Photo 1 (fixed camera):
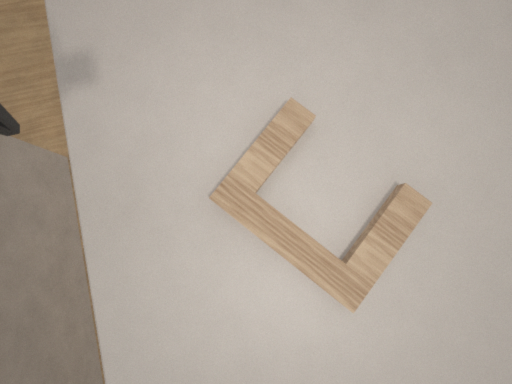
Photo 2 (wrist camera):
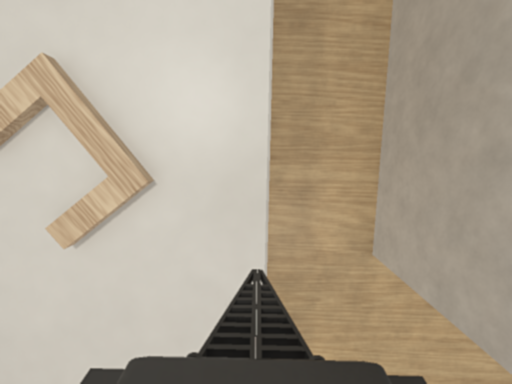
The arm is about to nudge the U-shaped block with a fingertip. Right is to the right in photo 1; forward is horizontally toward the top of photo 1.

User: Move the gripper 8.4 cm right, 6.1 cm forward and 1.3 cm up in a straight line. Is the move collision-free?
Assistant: Yes
